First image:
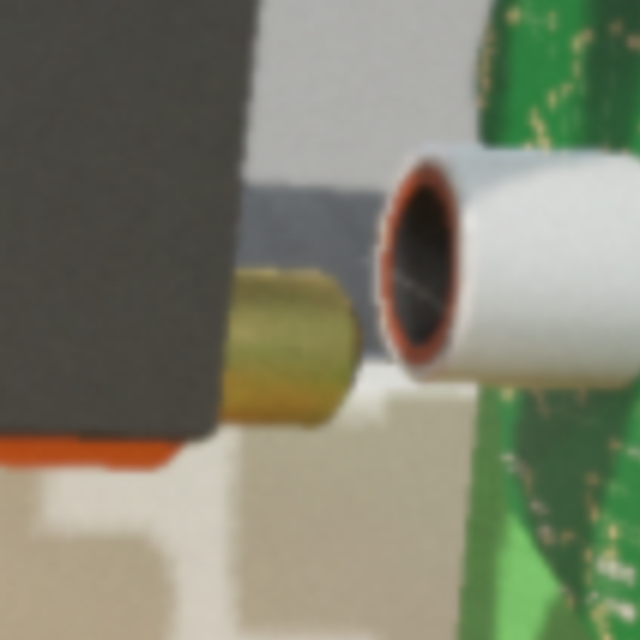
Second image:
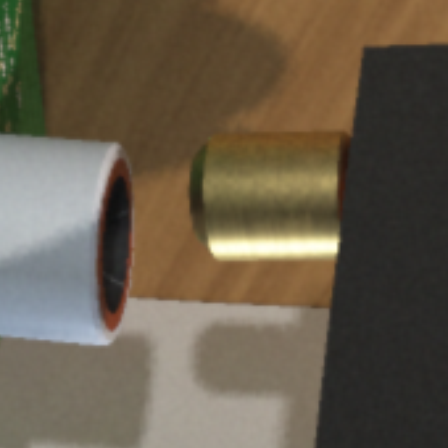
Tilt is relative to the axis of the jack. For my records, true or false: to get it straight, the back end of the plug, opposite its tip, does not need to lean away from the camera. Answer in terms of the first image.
False
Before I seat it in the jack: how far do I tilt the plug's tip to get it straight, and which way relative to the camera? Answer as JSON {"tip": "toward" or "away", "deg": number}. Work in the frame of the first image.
{"tip": "toward", "deg": 7}
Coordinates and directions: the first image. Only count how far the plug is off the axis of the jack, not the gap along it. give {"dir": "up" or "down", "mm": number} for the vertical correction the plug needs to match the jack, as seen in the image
{"dir": "up", "mm": 6.1}
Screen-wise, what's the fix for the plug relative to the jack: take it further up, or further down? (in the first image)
Take it further up on the screen.
